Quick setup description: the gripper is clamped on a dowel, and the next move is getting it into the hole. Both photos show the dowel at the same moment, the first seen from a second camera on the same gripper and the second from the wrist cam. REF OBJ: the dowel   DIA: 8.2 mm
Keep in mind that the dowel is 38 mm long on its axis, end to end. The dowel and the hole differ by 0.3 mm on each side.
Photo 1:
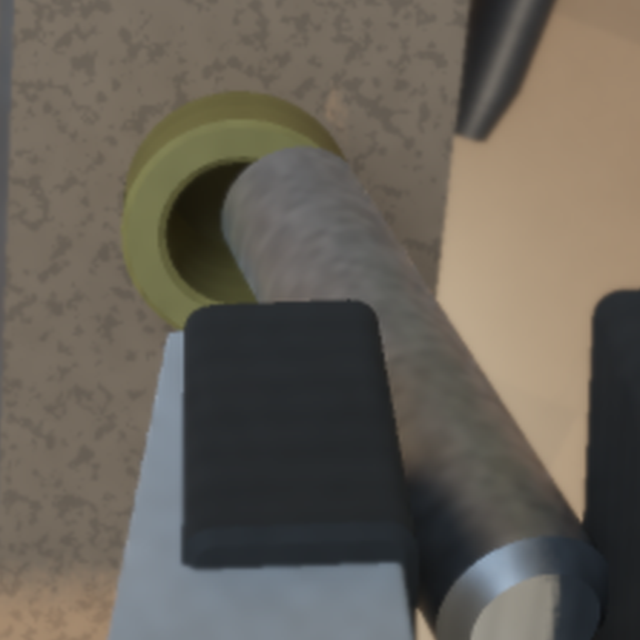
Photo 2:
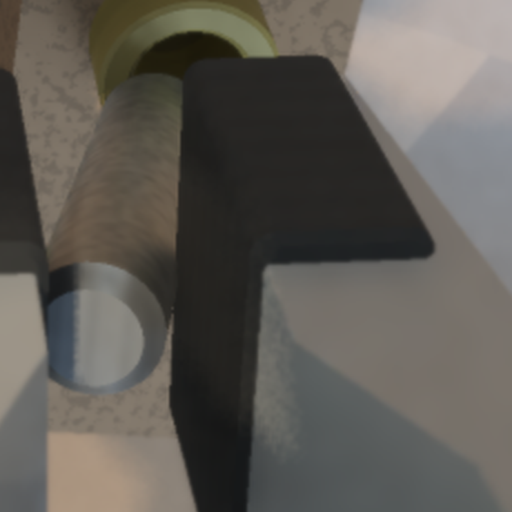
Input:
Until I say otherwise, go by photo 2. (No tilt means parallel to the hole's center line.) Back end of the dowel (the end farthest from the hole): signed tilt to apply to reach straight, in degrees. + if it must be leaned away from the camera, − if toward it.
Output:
17°
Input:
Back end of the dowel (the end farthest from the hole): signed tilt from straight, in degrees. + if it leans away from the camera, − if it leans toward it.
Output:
-17°
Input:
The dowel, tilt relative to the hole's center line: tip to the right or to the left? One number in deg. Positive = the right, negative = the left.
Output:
9
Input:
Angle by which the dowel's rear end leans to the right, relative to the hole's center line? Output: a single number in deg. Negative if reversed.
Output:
-9
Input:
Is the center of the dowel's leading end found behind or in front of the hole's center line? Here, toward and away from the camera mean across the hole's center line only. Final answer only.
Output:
Behind
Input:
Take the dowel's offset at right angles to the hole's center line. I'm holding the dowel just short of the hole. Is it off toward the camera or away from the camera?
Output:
It's off away from the camera.
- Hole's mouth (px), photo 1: (241, 237)
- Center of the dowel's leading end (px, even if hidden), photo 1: (286, 200)
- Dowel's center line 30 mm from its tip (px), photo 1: (469, 514)
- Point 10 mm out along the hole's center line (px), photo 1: (244, 292)
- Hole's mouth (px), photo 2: (190, 84)
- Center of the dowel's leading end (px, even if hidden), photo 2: (156, 120)
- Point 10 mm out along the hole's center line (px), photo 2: (212, 157)
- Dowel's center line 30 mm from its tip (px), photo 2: (108, 279)
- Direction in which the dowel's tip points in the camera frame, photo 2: [0.25, -0.32, 0.91]
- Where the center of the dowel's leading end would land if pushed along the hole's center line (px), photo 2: (153, 112)
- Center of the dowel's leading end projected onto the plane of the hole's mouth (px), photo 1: (285, 195)
